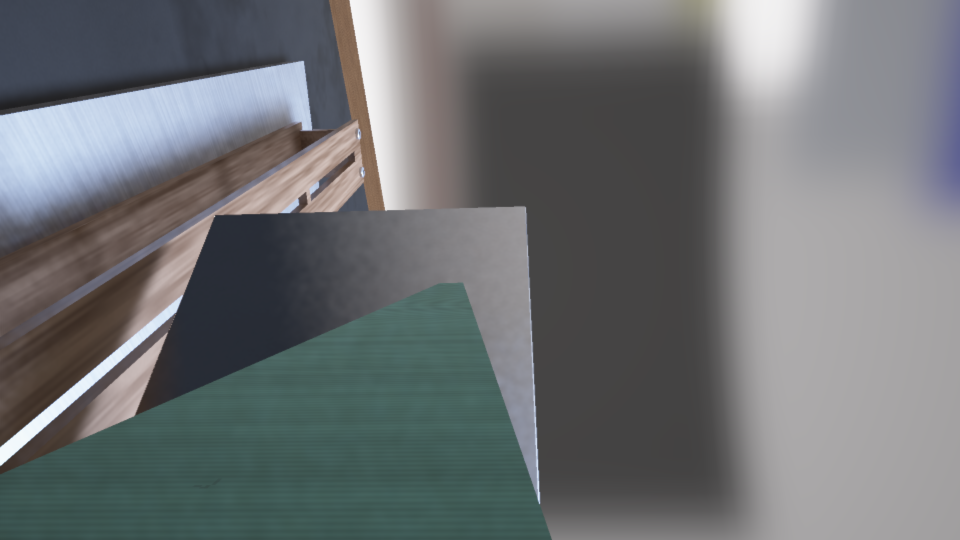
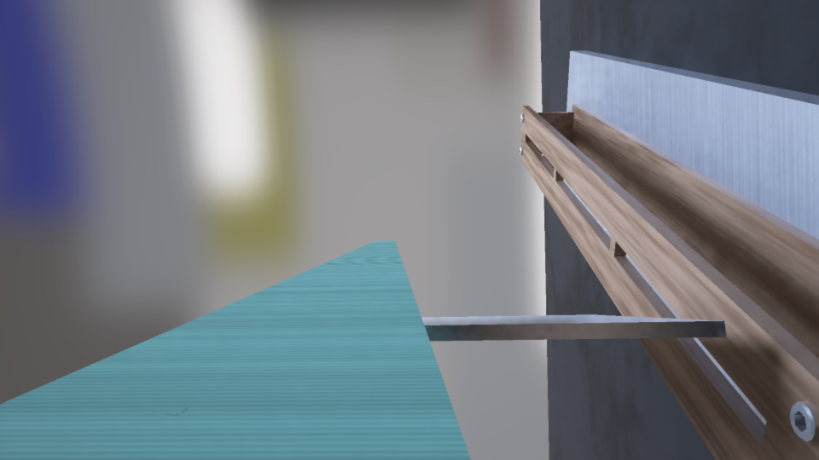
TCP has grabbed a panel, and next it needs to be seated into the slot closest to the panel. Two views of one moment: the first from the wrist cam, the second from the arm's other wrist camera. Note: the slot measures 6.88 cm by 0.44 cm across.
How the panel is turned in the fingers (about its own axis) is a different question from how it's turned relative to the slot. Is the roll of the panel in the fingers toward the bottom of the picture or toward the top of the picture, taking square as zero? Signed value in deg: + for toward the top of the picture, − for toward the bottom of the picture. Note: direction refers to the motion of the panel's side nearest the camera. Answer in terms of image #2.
28
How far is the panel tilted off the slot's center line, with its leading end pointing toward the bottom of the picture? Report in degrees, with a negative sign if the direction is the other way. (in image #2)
0
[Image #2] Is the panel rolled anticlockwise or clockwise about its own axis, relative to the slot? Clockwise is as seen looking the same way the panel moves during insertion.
anticlockwise
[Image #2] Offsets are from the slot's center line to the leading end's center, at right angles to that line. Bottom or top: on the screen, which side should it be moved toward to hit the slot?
top
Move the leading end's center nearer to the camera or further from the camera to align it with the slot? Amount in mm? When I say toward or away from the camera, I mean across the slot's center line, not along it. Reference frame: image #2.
further, 2 mm
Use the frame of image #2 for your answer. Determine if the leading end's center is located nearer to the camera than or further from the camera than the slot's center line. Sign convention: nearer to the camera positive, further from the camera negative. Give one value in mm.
2
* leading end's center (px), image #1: [161, 356]
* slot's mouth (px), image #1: [133, 349]
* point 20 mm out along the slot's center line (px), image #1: [246, 347]
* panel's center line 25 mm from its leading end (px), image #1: [307, 353]
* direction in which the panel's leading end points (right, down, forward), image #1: [-1.00, 0.02, 0.05]
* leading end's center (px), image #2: [639, 322]
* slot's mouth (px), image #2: [667, 314]
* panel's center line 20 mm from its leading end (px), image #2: [535, 324]
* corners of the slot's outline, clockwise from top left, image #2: [615, 240], [766, 421], [760, 446], [614, 256]
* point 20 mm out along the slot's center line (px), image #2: [565, 316]
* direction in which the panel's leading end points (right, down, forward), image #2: [1.00, -0.02, -0.05]
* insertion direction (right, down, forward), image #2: [1.00, -0.02, -0.05]
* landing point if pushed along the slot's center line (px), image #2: [673, 322]
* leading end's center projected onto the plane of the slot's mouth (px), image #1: [124, 356]
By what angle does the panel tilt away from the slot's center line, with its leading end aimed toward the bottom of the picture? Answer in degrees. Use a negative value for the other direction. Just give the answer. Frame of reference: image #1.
0
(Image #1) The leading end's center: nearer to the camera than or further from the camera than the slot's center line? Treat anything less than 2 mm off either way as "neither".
nearer
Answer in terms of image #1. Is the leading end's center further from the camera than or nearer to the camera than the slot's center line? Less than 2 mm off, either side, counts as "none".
nearer
